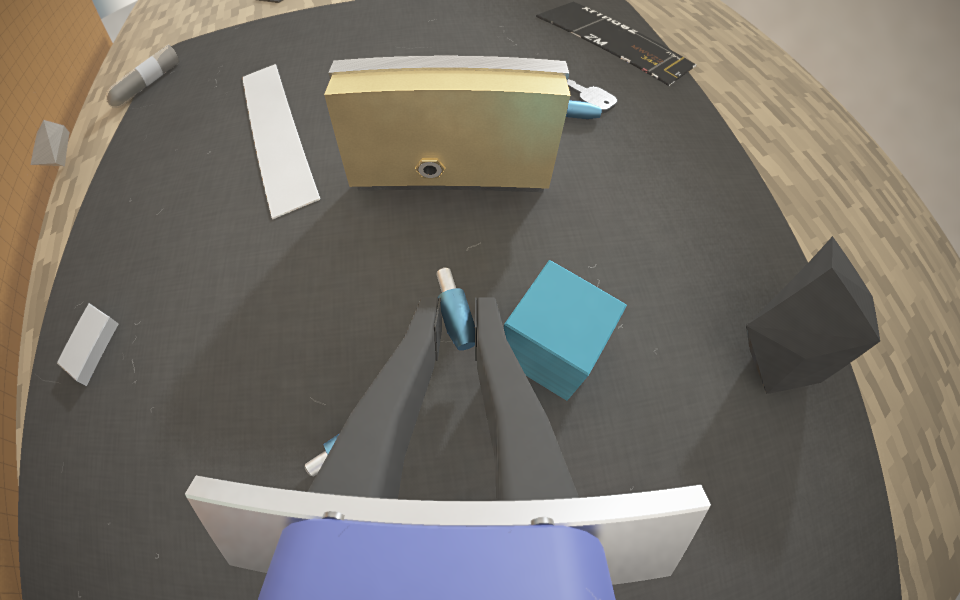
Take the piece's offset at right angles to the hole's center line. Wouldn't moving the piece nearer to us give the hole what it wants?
Yes
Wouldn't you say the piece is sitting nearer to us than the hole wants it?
No
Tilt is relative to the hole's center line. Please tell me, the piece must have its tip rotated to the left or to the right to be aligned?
To the right.
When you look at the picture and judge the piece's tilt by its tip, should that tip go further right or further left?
The tip should go further right.
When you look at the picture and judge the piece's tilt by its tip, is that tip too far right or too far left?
The tip is too far left.
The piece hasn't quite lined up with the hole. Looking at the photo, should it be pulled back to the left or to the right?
It should be pulled back to the left.
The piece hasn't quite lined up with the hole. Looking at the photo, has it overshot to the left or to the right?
It has overshot to the right.
